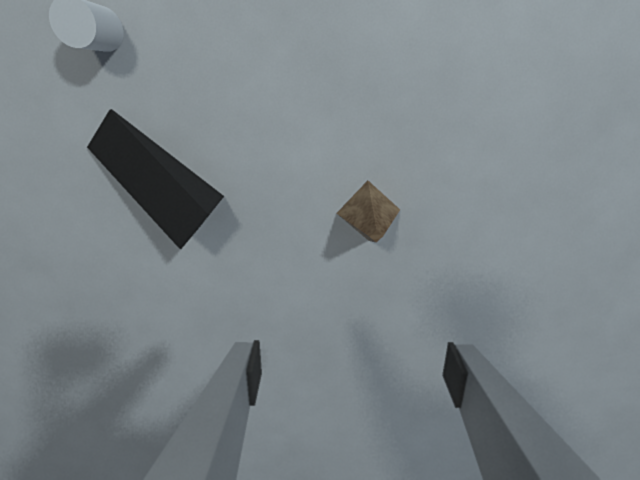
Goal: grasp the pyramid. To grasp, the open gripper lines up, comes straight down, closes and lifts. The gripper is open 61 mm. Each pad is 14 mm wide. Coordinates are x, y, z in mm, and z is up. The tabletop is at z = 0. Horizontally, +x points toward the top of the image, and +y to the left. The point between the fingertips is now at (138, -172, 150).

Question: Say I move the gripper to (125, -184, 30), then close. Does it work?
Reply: No.

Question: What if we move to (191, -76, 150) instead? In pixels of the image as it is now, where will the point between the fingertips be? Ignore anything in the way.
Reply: (13, 203)

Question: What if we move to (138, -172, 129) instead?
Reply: (348, 320)

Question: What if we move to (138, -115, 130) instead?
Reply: (199, 321)

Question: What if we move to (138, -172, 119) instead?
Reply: (347, 305)
